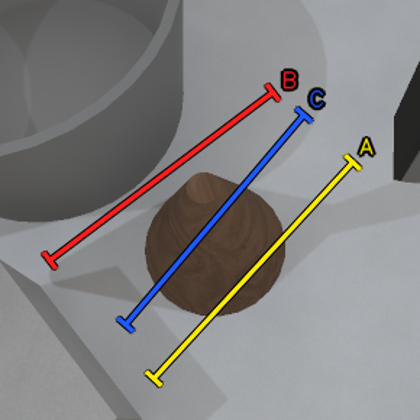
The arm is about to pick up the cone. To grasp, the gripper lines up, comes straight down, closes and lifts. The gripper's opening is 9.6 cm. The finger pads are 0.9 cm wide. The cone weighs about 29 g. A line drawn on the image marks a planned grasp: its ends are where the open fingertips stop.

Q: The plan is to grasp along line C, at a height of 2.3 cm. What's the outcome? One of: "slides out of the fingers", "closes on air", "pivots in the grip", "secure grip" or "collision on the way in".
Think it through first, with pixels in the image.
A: Open fingertips: (125, 324) and (303, 114)
Way in: clear.
The fingers overlap it by 3.2 cm from their tips.
Width at the pads: 3.4 cm
Once gripped, the pads press on it about 20° from head-on.
Weight: about 29 g
Center of mass: (212, 231), 0.0 cm horizontally from the middle of where it's gripped
The pads can hold that.
Answer: secure grip
